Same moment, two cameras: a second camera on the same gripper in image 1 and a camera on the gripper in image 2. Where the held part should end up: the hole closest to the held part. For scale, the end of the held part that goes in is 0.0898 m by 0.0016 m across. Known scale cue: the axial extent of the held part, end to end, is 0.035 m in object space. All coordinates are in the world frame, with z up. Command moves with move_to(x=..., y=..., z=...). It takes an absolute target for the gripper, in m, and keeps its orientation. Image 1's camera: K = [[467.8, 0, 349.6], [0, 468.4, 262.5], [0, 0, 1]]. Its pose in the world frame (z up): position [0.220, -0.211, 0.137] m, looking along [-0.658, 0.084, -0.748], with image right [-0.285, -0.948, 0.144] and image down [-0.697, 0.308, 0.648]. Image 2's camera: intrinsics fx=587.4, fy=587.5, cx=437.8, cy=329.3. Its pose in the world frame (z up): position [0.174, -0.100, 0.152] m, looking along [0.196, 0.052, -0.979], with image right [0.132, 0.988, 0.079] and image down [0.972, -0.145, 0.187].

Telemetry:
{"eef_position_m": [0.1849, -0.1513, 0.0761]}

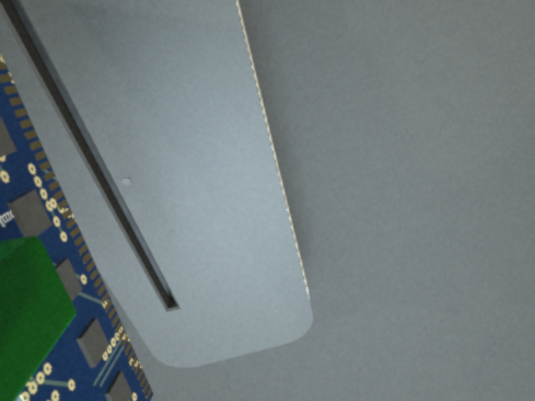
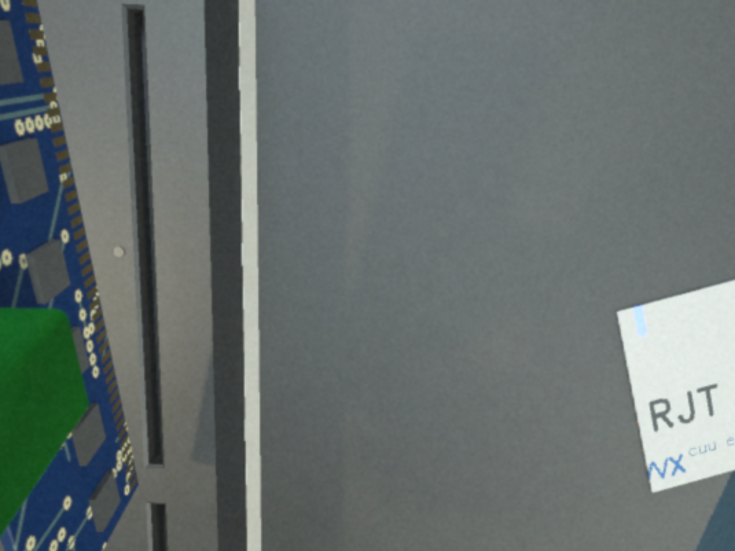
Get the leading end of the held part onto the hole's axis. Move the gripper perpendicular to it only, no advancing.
move_to(x=0.1829, y=-0.1527, z=0.0759)
